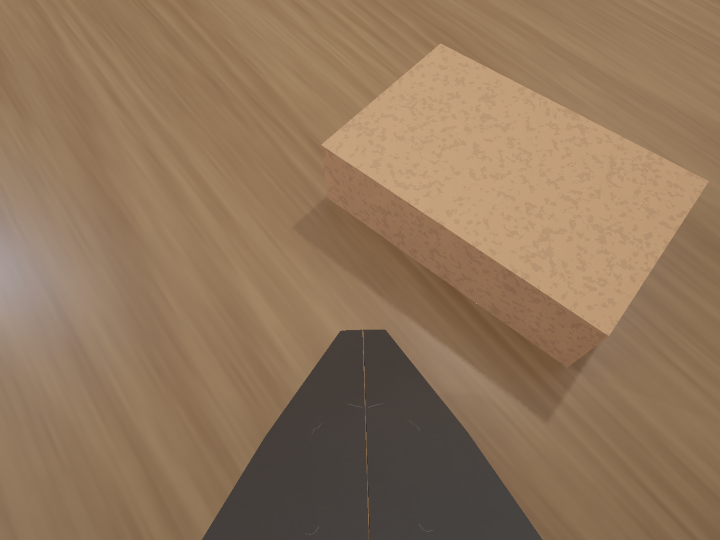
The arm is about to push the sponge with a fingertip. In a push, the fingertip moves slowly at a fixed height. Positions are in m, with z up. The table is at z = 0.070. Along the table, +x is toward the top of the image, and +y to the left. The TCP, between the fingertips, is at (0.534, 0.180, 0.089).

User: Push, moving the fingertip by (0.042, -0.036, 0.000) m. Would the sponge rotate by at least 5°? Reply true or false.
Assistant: false
